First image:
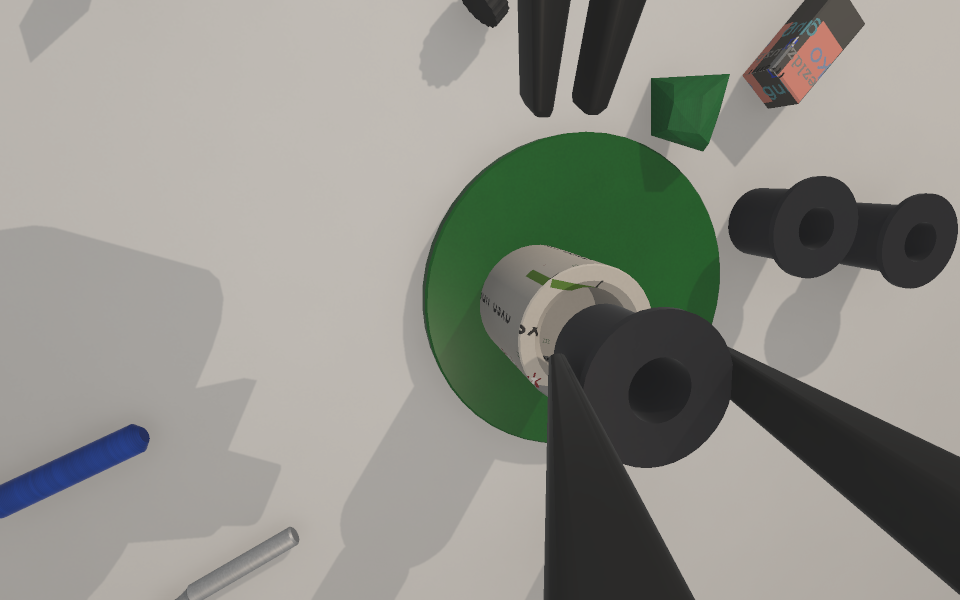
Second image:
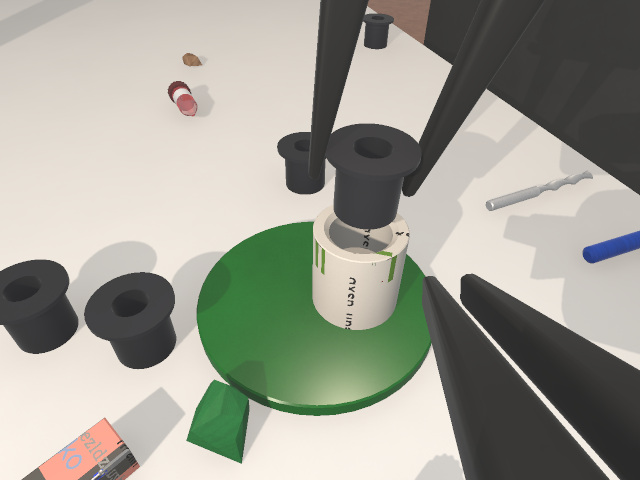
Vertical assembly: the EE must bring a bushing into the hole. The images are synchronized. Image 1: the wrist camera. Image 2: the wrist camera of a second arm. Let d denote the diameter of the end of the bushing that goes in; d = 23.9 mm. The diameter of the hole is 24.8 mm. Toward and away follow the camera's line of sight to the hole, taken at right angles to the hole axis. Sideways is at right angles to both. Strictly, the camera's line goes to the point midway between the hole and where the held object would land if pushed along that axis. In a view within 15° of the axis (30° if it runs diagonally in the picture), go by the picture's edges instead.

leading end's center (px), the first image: x=600, y=352
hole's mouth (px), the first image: x=588, y=336
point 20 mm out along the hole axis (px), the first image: x=627, y=362
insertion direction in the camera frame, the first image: [-0.24, -0.23, 0.94]
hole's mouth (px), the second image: x=361, y=228
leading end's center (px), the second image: x=365, y=208
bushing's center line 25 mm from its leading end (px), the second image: x=372, y=150
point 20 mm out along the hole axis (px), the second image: x=365, y=185
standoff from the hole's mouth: 8.7 mm
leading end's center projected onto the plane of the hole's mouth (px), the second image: x=363, y=226
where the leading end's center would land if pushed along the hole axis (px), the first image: x=585, y=342

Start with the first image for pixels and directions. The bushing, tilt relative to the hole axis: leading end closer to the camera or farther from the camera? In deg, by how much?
farther, 1.8°

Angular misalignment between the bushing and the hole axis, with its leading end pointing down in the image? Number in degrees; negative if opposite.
0.8

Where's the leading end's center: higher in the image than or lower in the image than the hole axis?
lower

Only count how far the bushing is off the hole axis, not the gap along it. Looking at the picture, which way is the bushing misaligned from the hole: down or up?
Down

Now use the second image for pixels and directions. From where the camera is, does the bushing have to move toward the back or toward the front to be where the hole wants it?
front

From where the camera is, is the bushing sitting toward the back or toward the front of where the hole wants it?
back

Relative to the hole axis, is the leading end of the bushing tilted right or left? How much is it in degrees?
left, 1.2°
